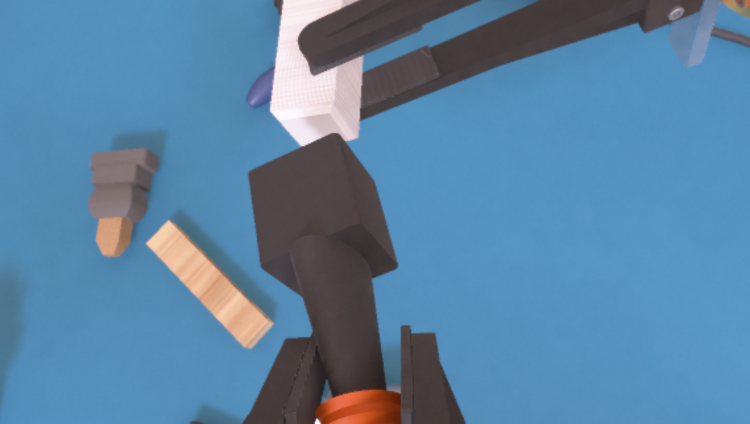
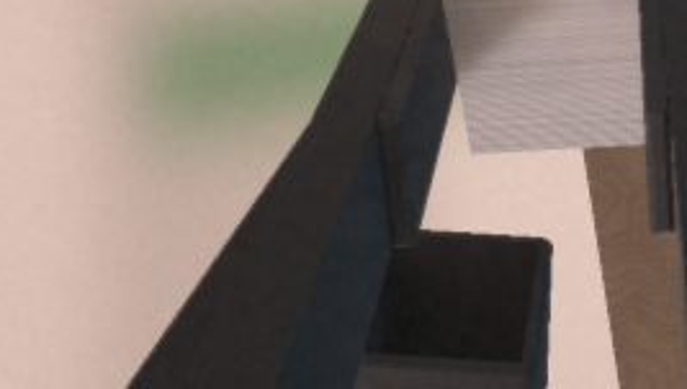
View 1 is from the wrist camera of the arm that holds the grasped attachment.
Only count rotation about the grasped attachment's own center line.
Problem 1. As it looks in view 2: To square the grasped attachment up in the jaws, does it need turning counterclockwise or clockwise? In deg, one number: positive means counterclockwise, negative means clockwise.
19

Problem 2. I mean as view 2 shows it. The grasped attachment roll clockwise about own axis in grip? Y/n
yes

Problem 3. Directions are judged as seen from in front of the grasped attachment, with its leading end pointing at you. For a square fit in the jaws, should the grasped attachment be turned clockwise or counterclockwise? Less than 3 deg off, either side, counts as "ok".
counterclockwise

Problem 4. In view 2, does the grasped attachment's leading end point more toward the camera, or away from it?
toward
